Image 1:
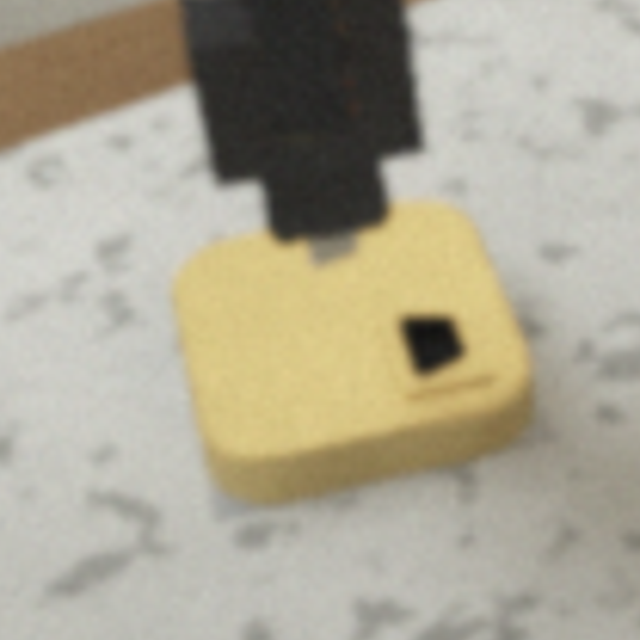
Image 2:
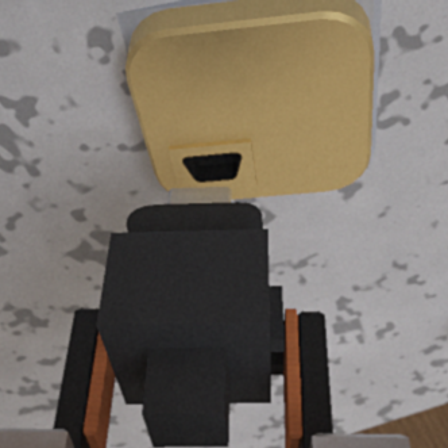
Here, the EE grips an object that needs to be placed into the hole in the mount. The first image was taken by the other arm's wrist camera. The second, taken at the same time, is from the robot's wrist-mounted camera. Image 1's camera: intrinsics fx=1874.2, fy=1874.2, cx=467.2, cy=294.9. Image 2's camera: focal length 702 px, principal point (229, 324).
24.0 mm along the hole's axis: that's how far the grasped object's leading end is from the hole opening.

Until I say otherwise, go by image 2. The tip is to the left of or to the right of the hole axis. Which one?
left

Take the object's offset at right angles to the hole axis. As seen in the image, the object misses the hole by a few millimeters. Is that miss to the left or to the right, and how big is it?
To the left, 2.5 mm

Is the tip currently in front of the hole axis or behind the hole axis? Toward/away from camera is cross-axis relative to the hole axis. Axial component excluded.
in front

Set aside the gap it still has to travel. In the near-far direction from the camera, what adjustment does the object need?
Move it farther from the camera.

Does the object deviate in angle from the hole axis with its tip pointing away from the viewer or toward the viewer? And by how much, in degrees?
0°

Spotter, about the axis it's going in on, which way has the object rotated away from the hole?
Clockwise
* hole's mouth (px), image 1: (433, 341)
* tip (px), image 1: (332, 238)
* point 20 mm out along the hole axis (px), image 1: (419, 240)
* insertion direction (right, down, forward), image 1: [0.09, 0.76, 0.64]
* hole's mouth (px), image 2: (213, 168)
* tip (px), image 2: (201, 199)
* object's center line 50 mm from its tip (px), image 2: (189, 394)
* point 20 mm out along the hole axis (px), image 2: (210, 225)
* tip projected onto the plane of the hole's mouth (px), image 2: (205, 128)
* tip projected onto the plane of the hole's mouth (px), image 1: (353, 360)

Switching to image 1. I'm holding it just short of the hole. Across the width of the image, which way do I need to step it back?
To the right.

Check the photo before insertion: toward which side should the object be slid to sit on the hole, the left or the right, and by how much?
The right, 12.6 mm
